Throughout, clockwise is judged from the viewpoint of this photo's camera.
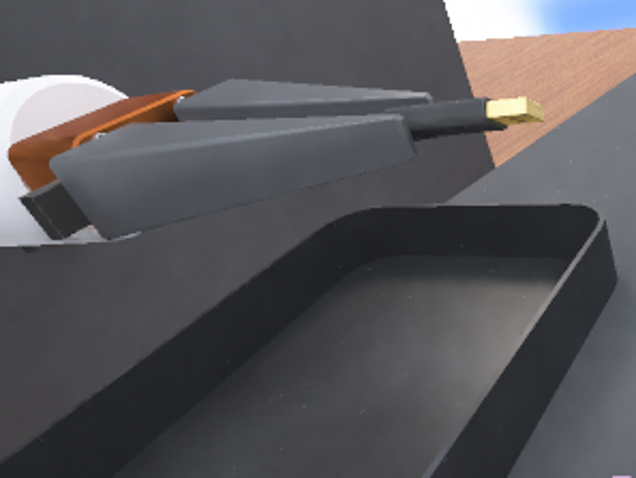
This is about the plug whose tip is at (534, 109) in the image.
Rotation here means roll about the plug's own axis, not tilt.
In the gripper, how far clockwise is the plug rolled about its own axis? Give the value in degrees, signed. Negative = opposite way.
30
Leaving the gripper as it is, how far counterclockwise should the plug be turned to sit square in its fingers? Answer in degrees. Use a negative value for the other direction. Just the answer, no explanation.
30
